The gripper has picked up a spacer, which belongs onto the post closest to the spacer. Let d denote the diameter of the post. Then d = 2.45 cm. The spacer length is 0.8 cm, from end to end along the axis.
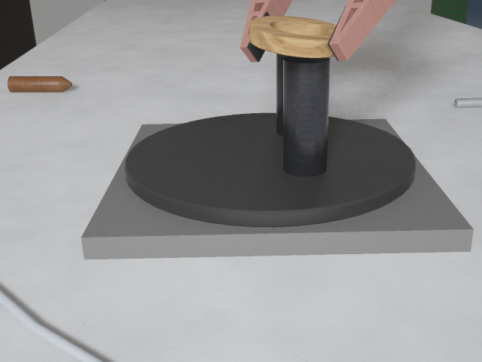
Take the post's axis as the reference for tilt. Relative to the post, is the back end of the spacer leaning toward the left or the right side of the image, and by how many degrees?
Toward the right side, 7.0 degrees
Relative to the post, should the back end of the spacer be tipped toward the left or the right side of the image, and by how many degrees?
Toward the left side, 7.0 degrees
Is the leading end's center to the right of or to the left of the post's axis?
left
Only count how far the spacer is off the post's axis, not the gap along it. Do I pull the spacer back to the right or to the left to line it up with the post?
right
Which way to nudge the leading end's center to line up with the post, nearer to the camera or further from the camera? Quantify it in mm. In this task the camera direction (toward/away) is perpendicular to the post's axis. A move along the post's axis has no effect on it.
Can't tell exactly from this view: probably between 7.0 mm further and 19.0 mm further. A closer look or another angle would help.
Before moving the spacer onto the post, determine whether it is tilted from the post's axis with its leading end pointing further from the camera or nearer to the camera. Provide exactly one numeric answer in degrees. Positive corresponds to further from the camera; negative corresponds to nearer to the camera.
+4.7
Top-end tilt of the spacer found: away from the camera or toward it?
The top end is tilted 4.7° toward the camera.
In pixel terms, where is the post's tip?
(306, 58)
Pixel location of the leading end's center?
(297, 44)
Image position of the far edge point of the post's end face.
(306, 54)
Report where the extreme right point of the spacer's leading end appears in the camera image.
(345, 49)
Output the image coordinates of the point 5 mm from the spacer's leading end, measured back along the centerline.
(298, 34)
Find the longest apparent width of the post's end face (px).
47 px
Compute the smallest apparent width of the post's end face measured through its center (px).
9 px
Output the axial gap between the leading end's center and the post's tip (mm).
9.1 mm
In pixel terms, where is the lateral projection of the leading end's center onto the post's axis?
(307, 41)
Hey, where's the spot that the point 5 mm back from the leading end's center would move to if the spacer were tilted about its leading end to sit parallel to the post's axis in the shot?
(297, 33)
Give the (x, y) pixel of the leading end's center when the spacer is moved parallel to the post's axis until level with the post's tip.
(296, 62)
